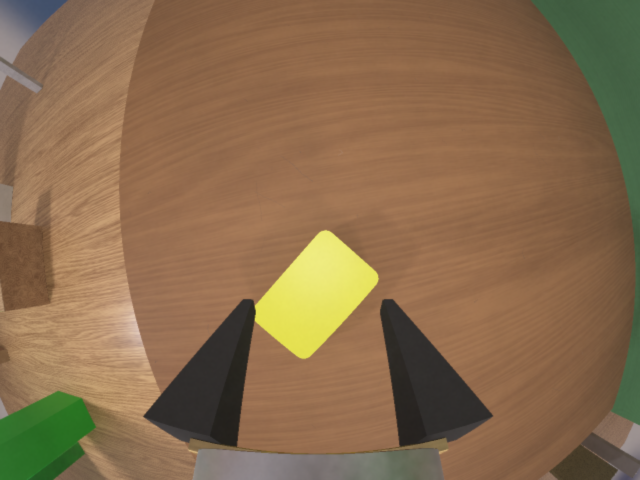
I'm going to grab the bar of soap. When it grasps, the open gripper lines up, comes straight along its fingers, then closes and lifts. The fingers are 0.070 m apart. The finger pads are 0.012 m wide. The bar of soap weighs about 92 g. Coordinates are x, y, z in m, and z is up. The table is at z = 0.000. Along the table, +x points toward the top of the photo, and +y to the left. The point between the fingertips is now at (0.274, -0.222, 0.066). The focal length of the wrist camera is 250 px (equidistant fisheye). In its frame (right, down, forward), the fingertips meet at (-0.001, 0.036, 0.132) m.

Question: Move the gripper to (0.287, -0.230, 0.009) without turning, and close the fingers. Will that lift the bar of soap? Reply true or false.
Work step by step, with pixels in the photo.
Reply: Open fingertips: (282, 272) and (373, 272)
Their height above the table: 0.009 m
Way in: a finger hits the bar of soap at (274, 297).
Answer: false
